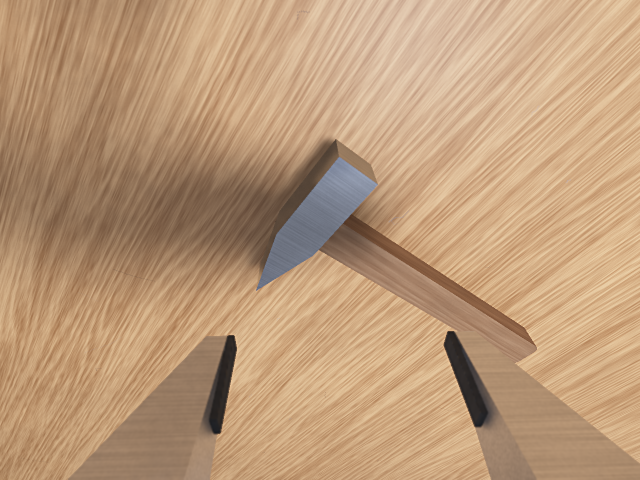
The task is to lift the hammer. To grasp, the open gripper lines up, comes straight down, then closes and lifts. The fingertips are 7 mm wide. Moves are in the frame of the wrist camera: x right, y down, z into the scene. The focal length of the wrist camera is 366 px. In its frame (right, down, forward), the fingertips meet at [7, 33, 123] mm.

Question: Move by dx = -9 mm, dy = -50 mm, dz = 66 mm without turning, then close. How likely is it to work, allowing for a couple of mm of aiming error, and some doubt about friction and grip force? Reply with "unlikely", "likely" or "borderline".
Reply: likely

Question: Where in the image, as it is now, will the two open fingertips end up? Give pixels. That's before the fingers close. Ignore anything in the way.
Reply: [248, 207] and [384, 206]

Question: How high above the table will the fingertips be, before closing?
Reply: 11 mm
